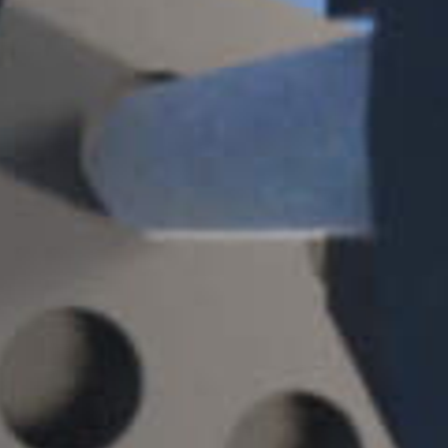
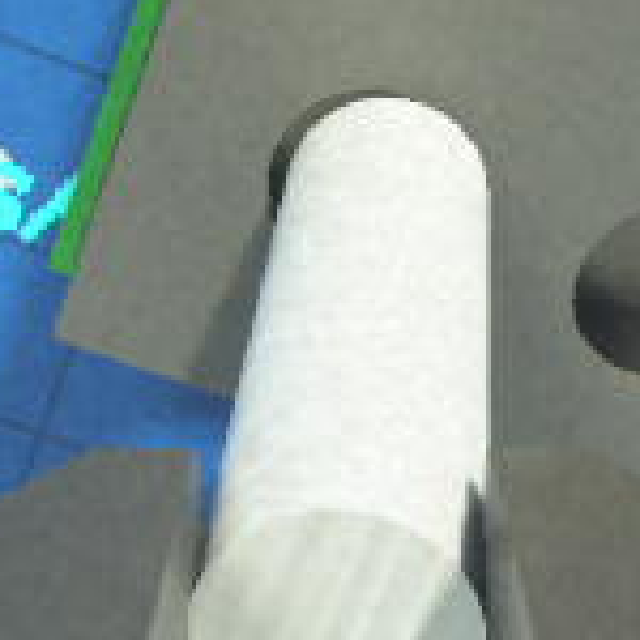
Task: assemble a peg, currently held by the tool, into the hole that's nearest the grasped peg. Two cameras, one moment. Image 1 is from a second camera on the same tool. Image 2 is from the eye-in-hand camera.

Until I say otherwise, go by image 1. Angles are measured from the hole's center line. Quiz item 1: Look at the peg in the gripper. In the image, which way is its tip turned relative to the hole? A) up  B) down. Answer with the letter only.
B
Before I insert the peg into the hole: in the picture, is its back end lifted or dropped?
Lifted
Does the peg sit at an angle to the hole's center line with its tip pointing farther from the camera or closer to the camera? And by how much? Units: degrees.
1° farther
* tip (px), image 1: (163, 160)
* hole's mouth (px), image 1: (155, 147)
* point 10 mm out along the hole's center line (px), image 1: (185, 147)
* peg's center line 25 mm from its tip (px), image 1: (243, 151)
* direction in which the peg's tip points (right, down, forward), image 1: [-0.18, 0.05, 0.98]
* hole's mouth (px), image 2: (368, 189)
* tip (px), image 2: (386, 197)
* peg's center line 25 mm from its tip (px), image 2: (373, 309)
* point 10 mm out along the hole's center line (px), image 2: (369, 229)
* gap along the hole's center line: 2.5 mm
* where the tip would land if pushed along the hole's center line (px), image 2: (386, 188)
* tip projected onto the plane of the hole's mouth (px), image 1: (156, 160)
